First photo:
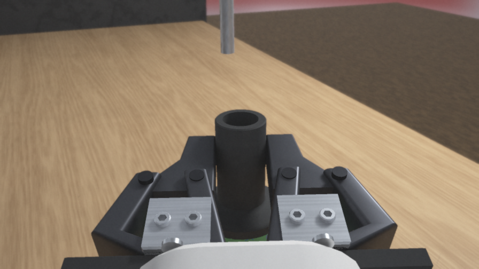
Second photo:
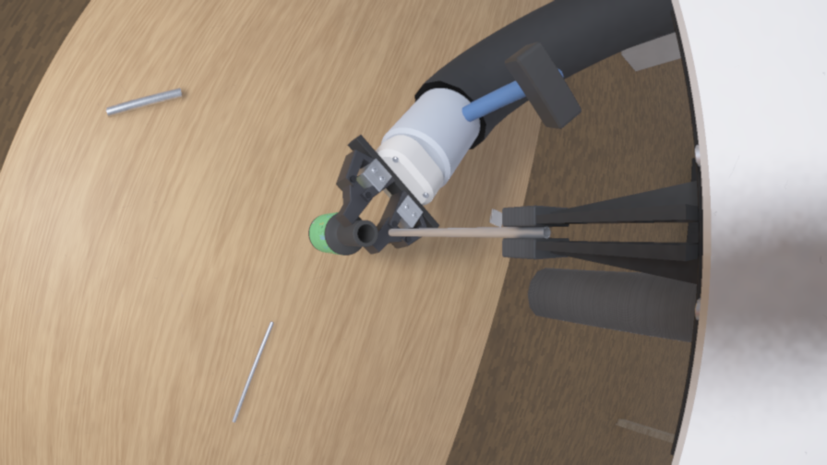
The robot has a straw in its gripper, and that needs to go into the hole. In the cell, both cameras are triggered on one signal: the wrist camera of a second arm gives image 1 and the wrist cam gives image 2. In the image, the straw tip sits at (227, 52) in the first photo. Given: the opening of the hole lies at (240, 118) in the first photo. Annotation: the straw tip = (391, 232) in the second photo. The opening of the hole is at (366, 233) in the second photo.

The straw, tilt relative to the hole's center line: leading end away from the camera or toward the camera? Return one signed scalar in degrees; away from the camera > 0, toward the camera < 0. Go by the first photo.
0

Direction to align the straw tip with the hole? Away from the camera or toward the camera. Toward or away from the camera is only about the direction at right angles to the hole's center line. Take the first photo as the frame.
away

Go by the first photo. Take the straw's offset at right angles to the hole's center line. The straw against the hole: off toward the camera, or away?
toward the camera

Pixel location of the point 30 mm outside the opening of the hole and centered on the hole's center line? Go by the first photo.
(239, 27)

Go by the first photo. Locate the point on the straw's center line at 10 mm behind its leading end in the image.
(226, 18)

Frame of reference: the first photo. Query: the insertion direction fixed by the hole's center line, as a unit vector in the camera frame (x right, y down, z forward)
[0.01, 0.90, 0.44]

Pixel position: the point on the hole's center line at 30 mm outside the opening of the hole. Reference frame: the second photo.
(387, 233)

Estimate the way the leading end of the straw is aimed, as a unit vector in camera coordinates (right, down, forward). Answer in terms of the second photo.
[-0.51, 0.00, 0.86]

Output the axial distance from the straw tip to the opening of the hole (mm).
24 mm

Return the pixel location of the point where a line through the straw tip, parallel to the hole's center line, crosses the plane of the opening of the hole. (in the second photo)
(374, 232)

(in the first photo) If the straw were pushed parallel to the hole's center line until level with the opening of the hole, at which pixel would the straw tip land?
(229, 124)
